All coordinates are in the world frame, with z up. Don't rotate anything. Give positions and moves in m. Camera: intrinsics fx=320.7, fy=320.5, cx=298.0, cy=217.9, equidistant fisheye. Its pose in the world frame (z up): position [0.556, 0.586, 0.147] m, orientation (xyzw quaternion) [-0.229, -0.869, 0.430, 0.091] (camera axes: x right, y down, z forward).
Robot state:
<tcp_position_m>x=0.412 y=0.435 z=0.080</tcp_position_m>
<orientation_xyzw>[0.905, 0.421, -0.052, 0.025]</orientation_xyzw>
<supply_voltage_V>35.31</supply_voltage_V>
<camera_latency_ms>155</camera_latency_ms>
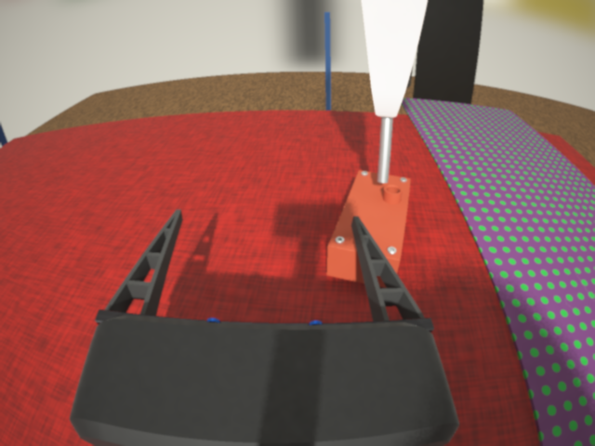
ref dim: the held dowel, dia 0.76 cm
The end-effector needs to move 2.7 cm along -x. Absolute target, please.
x=0.385 y=0.435 z=0.080
